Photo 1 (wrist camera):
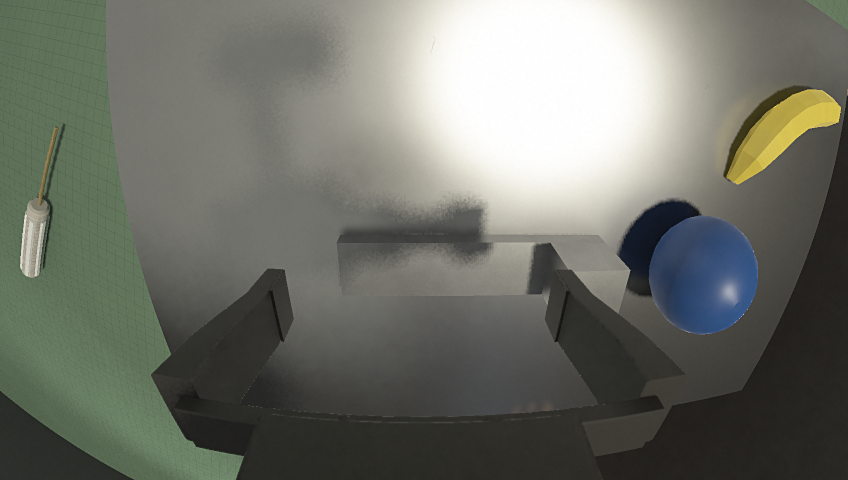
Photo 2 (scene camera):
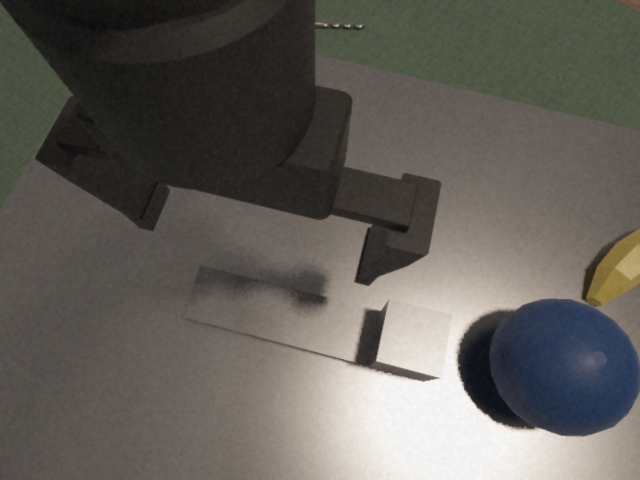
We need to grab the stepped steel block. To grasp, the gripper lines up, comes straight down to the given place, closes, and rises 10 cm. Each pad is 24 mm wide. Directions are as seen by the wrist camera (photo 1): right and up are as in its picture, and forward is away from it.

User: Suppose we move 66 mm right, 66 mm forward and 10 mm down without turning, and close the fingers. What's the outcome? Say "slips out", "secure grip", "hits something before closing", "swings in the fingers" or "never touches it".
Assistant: secure grip
